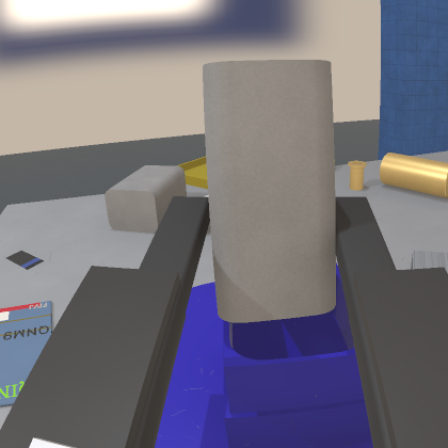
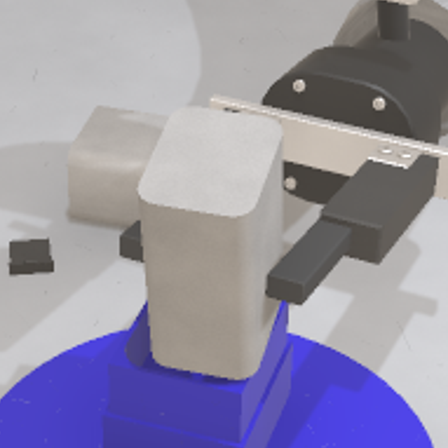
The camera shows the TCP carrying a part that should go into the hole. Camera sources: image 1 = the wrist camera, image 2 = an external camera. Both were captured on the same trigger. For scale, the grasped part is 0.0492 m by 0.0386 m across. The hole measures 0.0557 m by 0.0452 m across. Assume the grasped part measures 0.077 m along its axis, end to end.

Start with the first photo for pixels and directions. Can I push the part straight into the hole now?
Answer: Not yet. Tilt the part's rear end 10° closer to the camera, pivoting on its tip. Turn it 3° clockwise, as seen from its rear end. Move the part 7 mm right. Then guide it straight in.
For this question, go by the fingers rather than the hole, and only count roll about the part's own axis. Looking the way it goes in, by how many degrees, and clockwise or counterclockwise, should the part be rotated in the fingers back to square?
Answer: It should be rotated 9° clockwise back to square.
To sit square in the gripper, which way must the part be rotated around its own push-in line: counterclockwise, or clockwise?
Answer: It must be rotated clockwise, by 9 degrees.
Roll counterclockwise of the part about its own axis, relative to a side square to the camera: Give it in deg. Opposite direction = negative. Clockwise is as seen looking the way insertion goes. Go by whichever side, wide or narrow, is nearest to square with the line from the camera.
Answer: 7
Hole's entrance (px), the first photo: [290, 306]
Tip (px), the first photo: [270, 289]
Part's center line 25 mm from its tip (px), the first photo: [267, 223]
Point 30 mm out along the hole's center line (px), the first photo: [290, 233]
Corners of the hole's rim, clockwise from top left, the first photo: [228, 272], [332, 265], [372, 347], [230, 362]
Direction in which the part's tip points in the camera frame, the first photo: [0.04, 1.00, 0.09]
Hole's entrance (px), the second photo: [201, 328]
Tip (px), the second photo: [218, 322]
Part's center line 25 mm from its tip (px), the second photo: [216, 273]
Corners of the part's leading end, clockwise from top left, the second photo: [185, 265], [287, 283], [253, 383], [146, 363]
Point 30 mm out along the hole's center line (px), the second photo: [202, 261]
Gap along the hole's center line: 7 mm
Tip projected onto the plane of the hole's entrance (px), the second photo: [218, 337]
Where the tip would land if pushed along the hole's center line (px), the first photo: [270, 304]
